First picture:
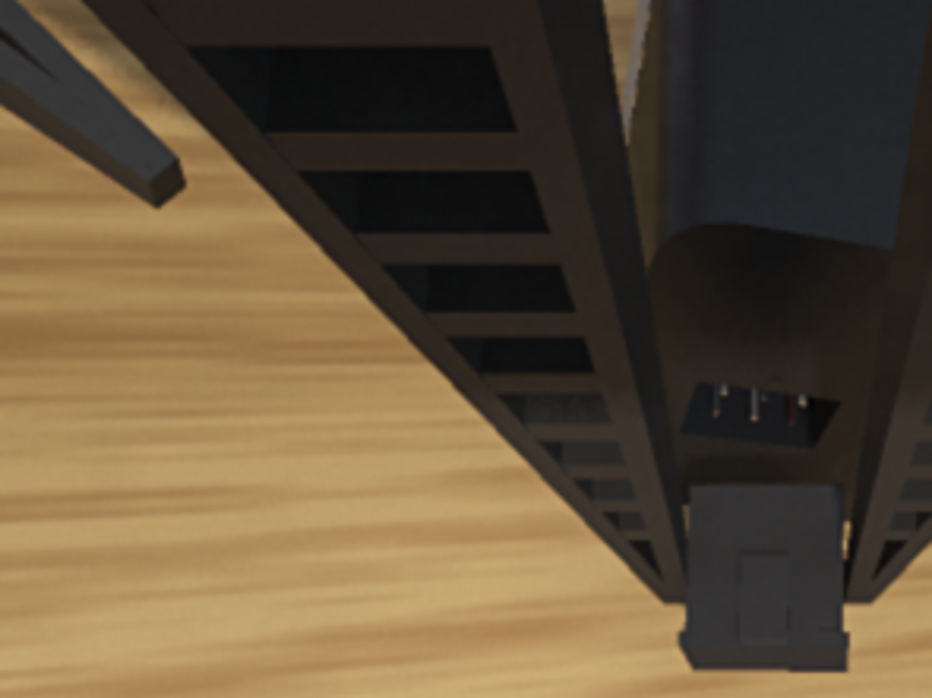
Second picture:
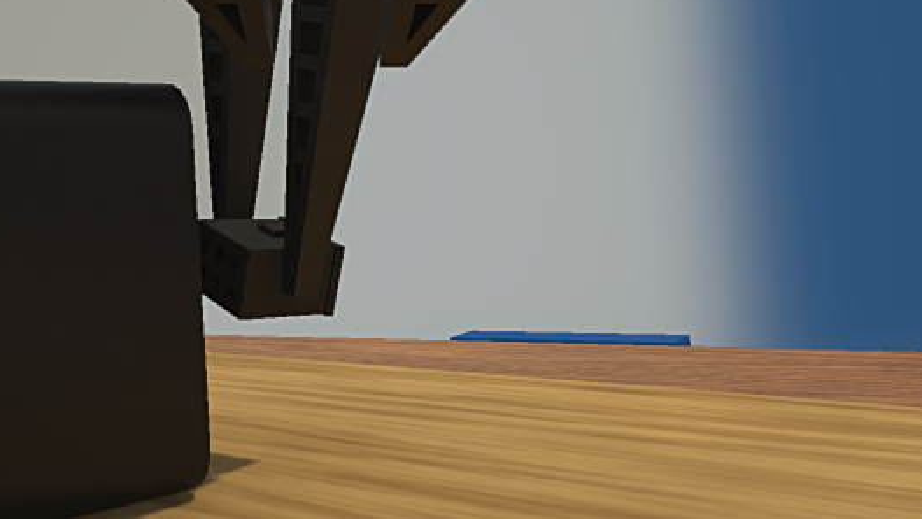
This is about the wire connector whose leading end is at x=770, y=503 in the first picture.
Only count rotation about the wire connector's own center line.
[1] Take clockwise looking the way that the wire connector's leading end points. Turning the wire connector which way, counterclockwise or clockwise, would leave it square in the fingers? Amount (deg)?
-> 4° clockwise
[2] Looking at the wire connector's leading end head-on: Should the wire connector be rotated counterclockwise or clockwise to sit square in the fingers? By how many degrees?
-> 4° counterclockwise
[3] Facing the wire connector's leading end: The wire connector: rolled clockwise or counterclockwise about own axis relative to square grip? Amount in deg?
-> 4° clockwise
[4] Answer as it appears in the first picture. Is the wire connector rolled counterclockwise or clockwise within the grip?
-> counterclockwise
